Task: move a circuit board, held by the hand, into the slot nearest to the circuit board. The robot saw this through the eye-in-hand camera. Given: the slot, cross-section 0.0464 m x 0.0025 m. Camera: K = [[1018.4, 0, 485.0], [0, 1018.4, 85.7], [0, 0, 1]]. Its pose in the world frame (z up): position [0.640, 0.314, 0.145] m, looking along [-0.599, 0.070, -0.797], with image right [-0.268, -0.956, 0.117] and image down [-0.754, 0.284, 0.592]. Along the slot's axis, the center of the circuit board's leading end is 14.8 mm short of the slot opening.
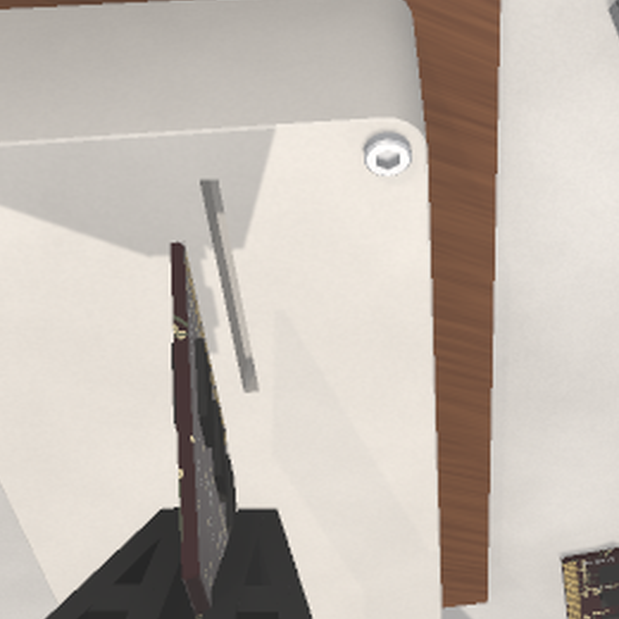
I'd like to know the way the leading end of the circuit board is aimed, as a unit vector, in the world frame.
[0.16, 0.09, -0.98]
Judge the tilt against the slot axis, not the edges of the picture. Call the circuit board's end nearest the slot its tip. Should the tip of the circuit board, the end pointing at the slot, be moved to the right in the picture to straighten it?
Yes
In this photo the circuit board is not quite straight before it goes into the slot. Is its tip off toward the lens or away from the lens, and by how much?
Toward the lens, 6°
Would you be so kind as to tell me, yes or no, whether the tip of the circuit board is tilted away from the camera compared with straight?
No
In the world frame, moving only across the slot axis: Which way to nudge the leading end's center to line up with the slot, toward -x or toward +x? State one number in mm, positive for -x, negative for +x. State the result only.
7
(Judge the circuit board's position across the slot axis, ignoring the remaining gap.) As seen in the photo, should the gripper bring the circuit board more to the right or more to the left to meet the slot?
It should bring it more to the right.
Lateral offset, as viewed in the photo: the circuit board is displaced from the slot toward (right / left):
Left
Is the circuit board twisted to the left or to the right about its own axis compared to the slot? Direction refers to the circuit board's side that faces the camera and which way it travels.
Right
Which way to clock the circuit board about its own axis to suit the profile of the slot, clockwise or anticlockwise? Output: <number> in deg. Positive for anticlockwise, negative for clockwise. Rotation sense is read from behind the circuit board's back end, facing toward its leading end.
2
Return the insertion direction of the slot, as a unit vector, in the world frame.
[0.00, 0.00, -1.00]
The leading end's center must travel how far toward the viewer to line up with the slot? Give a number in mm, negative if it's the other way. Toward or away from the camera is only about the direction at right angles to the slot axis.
-6
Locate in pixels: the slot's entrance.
[232, 295]
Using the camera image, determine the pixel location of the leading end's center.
[201, 346]
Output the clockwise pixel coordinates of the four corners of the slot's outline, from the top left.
[199, 180], [217, 179], [259, 391], [244, 392]
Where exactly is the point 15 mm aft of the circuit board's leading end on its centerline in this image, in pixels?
[207, 449]
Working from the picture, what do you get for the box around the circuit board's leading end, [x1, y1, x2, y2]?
[170, 241, 225, 430]
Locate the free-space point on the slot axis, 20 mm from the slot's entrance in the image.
[220, 408]
